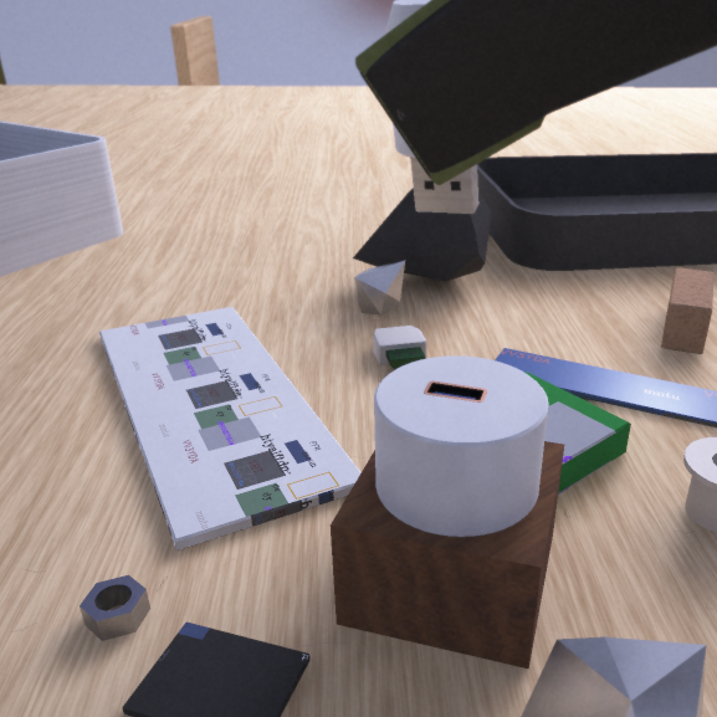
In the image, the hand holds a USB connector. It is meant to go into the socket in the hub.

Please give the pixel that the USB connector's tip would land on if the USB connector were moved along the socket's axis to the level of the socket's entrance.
(441, 390)
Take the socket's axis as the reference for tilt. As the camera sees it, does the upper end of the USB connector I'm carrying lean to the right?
No
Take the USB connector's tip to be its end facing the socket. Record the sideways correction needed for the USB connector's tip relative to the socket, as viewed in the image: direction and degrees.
Left, 5°
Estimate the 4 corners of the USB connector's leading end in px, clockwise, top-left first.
(421, 202), (479, 204), (474, 214), (415, 212)
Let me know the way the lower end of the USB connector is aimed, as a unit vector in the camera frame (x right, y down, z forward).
[0.08, 0.80, 0.60]
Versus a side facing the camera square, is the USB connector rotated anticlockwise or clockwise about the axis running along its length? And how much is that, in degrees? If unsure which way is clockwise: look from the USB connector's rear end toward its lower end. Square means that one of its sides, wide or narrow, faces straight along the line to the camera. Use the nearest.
16° clockwise
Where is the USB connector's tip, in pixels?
(447, 208)
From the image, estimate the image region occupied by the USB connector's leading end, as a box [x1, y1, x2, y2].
[415, 202, 479, 214]
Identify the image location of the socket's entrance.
(455, 391)
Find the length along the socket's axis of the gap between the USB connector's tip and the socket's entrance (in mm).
42.0
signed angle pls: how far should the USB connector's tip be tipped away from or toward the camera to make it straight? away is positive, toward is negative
-8°
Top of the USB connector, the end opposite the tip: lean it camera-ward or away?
Away
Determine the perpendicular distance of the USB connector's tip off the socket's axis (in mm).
3.1
